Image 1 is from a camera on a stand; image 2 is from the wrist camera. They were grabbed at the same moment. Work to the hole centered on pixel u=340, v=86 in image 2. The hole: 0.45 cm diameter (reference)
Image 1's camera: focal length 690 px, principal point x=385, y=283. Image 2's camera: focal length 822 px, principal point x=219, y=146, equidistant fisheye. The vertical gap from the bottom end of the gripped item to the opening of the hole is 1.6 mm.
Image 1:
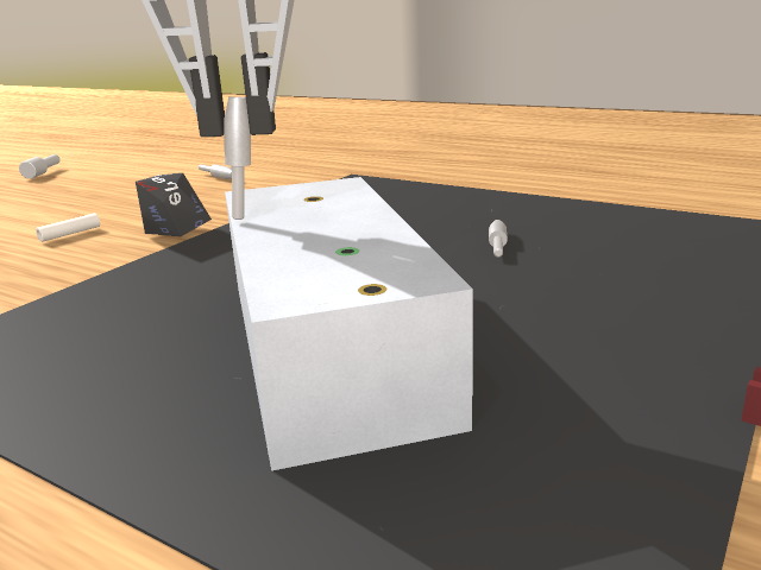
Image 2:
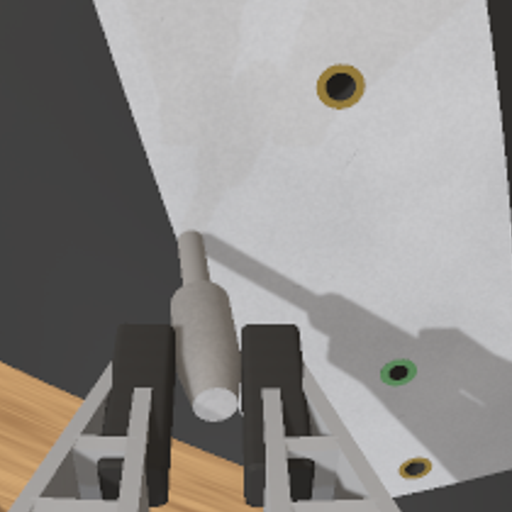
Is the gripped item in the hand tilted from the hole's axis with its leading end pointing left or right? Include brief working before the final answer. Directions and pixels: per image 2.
Leading end at x=190, y=239
30 mm back along its center line: x=208, y=359
If it were straight, that would be at x=183, y=371
The difference has a component of 26.7 px right
At about 7.86 px/mm, that's 26.7 / 7.86 = 3.4 mm
Its back end leans asin(3.4 / 30) = 7° that way, so its leading end points left
Answer: left
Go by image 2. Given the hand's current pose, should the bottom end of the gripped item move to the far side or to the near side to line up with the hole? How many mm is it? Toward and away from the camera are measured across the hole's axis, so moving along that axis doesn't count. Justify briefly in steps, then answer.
Image 2: leading end at x=190, y=239, hole at x=340, y=86
Image 1: leading end at x=238, y=218, hole at x=313, y=199
Let g be the gap along the axis, d the offset away from image 2's camera, and s the offset to the right in image 2
s ≈ -24.7 mm
In image 2 it looks 15.4 mm out along the axis: 0.43 g + 0.88 d + 0.22 s = 15.4
In image 1 it looks -4.5 mm out along the axis: 0.96 g - 0.27 d = -4.5
Solving: g = 1.7 mm, d = 22.8 mm
Answer: near side, 22.8 mm
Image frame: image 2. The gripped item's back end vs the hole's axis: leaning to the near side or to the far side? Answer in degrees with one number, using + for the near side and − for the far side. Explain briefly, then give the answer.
Leading end at x=190, y=239
30 mm back along its center line: x=208, y=359
If it were straight, that would be at x=183, y=371
The difference has a component of 9.0 px to the near side
At about 5.74 px/mm, that's 9.0 / 5.74 = 1.6 mm
Its back end leans asin(1.6 / 30) = 3° that way, so its leading end points to the far side
Answer: 3
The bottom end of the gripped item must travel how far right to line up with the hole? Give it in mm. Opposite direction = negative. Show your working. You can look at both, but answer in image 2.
Leading end at x=190, y=239, hole at x=340, y=86
Gap along the axis ≈ 1.6 mm
Pushed straight in, it lands at x=190, y=233
Its miss has a component of 163.9 px left
Scale that way ≈ 6.64 px/mm
Offset = 163.9 / 6.64 = 24.7 mm
Answer: 24.7
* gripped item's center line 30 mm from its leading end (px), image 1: x=237, y=125
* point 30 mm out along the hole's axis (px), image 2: x=375, y=195
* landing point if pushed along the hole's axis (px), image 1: x=238, y=223
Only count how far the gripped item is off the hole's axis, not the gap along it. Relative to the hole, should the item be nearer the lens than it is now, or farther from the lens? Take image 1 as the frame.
Farther
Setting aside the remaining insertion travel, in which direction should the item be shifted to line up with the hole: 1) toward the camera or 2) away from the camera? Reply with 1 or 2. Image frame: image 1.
2
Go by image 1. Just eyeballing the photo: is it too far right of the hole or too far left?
It's too far left.
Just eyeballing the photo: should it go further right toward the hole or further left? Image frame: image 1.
It should go further right.
